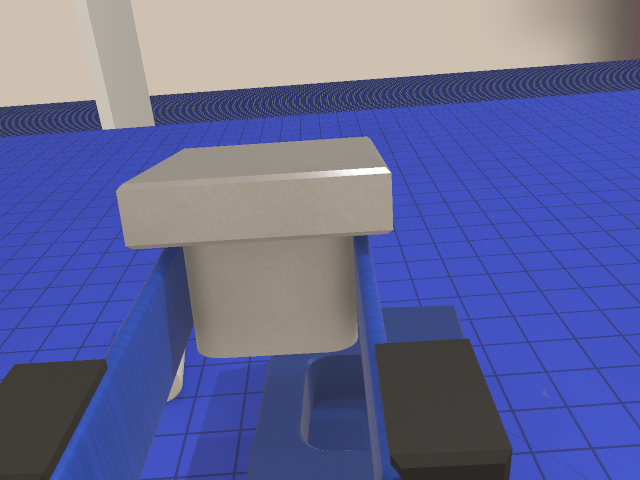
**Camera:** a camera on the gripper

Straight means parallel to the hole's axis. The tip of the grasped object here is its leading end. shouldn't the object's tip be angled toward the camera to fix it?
no

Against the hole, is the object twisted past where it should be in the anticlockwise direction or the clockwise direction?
anticlockwise

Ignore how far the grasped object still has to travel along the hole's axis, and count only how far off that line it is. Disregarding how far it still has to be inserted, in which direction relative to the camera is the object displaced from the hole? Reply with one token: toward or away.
toward

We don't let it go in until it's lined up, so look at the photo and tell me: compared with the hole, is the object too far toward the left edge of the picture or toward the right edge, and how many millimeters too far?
Toward the left edge, 23 mm

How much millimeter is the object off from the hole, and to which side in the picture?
23 mm to the left
